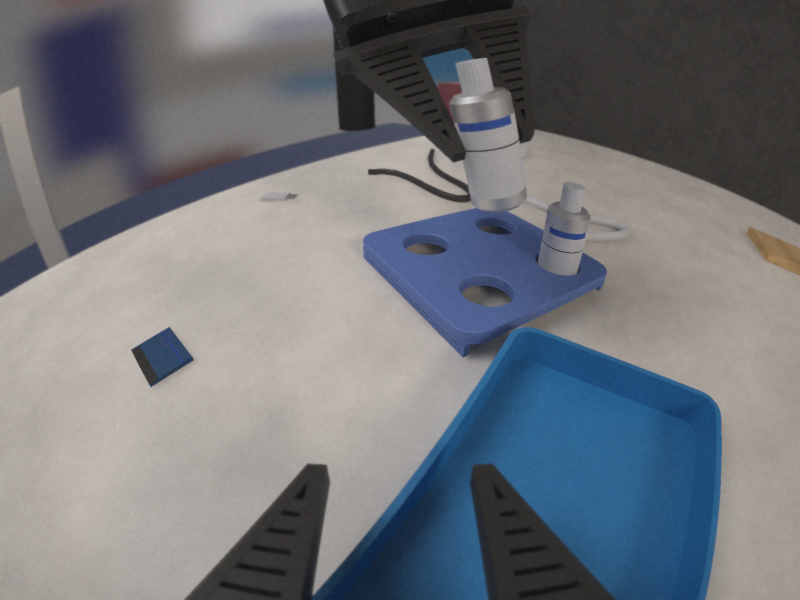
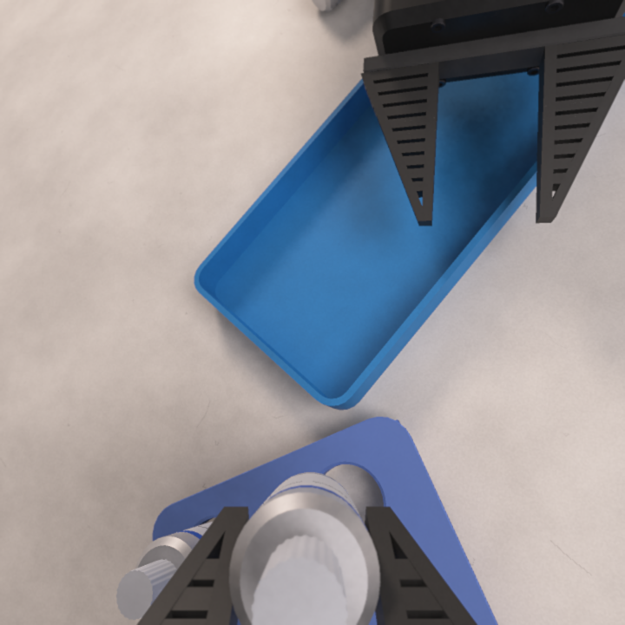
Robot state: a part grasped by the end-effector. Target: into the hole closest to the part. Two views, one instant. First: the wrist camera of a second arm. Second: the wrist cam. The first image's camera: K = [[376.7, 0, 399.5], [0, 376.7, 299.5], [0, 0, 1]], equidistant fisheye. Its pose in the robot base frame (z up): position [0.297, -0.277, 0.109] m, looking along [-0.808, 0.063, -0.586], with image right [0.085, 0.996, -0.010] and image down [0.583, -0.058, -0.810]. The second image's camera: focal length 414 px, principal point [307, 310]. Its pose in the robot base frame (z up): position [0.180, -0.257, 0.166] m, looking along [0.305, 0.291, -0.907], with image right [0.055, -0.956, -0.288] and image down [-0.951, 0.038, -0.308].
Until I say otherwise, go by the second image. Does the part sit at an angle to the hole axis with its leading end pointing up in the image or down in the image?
Up
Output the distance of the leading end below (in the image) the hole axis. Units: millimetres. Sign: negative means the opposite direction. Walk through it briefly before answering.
Leading end at [310, 520], hole at [346, 503]
Gap along the axis ≈ 42.3 mm
Pushed straight in, it lands at [345, 501]
Its miss has a component of 2.0 px up in the image
Scale that way ≈ 3.22 px/mm
Offset = 2.0 / 3.22 = 0.6 mm
So: -0.6
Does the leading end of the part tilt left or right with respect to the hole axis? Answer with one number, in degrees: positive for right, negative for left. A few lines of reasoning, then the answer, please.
Leading end at [310, 520]
50 mm back along its center line: [302, 590]
If it were straight, that would be at [210, 574]
The difference has a component of 87.6 px right
At about 6.82 px/mm, that's 87.6 / 6.82 = 12.8 mm
Its rear end leans asin(12.8 / 50) = 15° that way, so its leading end points left
So: -15
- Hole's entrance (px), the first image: [487, 289]
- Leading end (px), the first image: [499, 202]
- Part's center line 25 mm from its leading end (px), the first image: [489, 143]
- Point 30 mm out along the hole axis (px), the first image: [495, 229]
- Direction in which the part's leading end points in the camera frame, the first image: [0.27, 0.77, 0.57]
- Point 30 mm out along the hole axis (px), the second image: [324, 515]
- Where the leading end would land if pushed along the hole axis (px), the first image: [488, 289]
